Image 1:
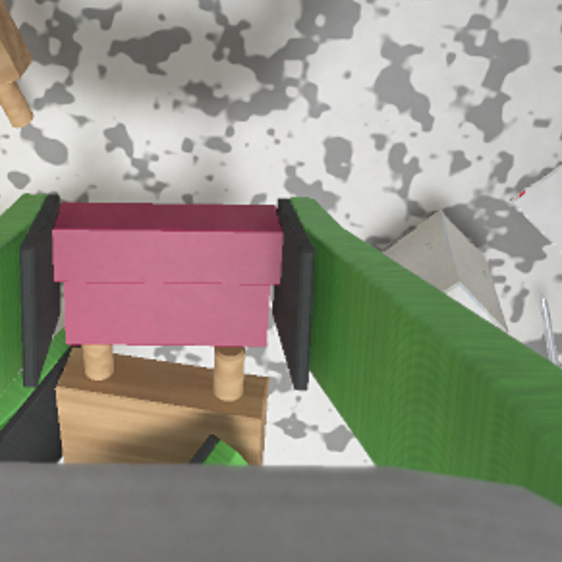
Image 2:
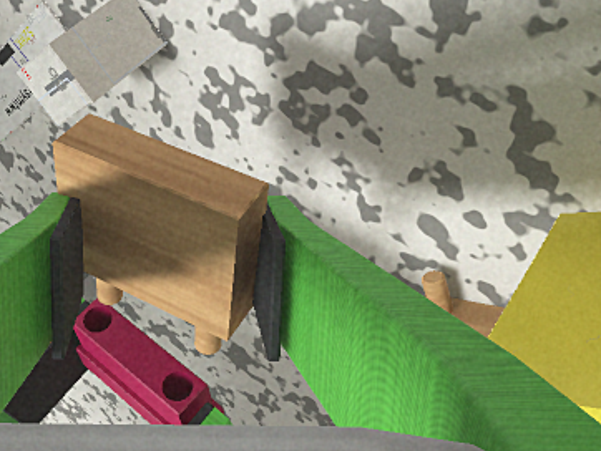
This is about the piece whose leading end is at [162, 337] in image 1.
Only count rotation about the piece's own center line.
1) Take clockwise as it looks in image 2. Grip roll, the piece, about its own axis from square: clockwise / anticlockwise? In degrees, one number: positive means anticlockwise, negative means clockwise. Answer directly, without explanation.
-32
